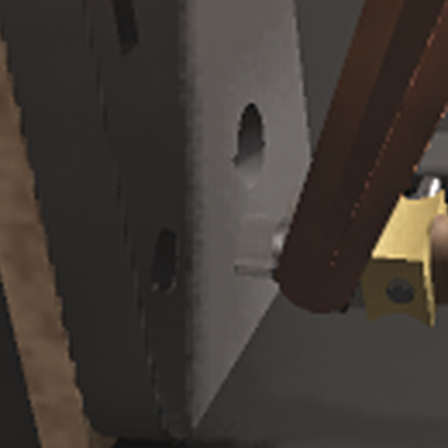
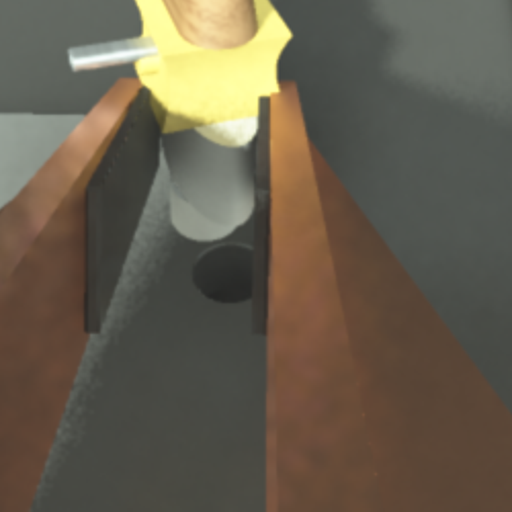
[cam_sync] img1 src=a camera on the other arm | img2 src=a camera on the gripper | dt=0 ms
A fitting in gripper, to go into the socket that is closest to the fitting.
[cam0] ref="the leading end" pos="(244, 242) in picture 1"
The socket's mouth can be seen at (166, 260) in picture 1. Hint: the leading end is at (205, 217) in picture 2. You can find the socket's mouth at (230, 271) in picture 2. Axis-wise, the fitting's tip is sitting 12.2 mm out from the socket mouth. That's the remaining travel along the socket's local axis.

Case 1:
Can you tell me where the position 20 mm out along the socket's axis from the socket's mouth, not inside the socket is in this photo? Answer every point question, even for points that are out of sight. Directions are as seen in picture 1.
(288, 265)
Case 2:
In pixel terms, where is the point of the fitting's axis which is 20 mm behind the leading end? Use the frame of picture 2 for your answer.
(207, 87)
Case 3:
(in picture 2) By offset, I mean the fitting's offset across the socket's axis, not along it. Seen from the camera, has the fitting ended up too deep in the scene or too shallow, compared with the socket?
Too shallow
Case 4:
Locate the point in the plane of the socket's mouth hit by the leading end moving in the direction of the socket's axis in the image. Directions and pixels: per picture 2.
(206, 283)
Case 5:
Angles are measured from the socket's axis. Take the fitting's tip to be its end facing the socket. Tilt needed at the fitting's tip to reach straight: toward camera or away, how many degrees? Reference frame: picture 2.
Away, 2.9°
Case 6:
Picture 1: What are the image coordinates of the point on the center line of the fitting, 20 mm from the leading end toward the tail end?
(369, 253)
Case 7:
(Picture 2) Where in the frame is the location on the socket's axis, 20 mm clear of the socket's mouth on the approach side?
(230, 160)
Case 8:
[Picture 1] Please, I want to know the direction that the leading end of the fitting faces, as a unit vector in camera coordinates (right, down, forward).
[-0.95, -0.13, 0.28]
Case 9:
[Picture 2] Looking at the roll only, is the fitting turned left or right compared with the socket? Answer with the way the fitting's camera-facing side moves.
right
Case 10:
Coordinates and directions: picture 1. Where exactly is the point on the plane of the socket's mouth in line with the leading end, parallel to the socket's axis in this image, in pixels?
(171, 240)
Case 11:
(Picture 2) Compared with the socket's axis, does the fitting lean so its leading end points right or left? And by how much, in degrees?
1.2° left
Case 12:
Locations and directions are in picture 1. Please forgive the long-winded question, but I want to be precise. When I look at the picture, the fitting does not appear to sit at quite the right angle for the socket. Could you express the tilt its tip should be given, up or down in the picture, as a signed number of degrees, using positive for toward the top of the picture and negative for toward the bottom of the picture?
-3.1°
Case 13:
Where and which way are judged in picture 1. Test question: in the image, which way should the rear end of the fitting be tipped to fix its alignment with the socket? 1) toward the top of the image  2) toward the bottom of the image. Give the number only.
1
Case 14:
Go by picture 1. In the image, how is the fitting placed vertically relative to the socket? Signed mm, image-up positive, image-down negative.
+3.2 mm
